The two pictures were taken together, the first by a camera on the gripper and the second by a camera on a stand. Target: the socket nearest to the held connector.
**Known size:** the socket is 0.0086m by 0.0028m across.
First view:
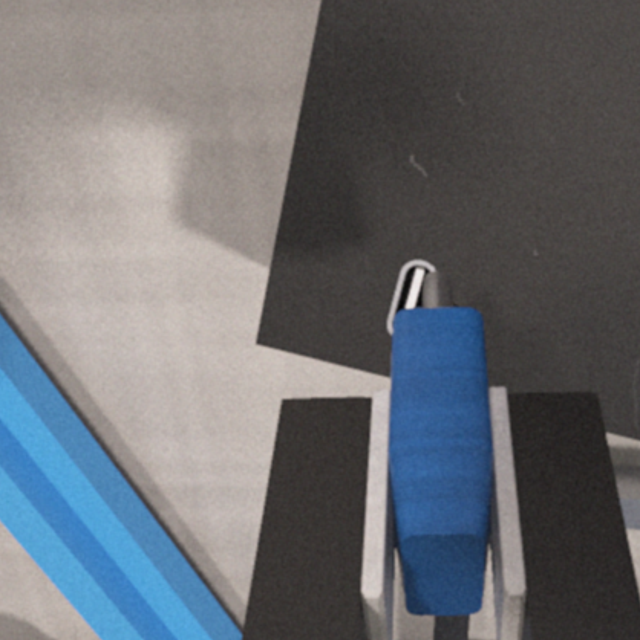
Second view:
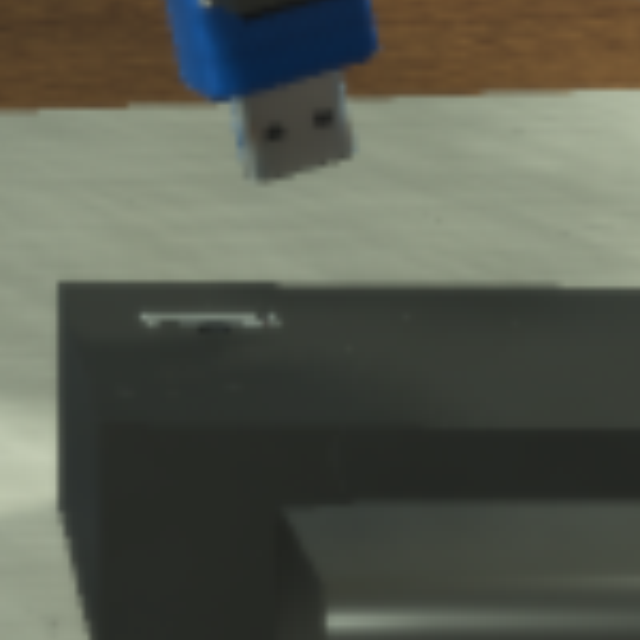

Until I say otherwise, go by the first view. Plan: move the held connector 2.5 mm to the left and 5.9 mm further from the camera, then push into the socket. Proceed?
Not yet. Swing the held connector's back end 6 deg to the left and 13 deg nearer to the camera, pivoting on its tip. Roll it 15 deg clockwise, as seen from its back end. Then make that move, and guide it straight in.
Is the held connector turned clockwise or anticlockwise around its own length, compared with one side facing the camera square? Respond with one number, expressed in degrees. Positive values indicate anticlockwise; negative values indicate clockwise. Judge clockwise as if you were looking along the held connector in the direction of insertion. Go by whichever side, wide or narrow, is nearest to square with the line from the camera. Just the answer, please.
0
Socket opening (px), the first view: (411, 301)
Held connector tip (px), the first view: (437, 305)
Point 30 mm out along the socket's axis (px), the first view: (374, 497)
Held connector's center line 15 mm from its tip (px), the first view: (440, 439)
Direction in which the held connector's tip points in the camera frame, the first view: [-0.02, -0.64, 0.77]
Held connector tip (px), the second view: (301, 167)
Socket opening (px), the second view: (209, 320)
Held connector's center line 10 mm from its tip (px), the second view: (273, 29)
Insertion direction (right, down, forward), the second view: [-0.01, 1.00, -0.02]
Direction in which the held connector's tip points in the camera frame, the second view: [0.20, 0.97, 0.11]
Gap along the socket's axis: 11.0 mm
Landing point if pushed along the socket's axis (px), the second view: (300, 326)
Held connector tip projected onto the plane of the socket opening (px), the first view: (444, 253)
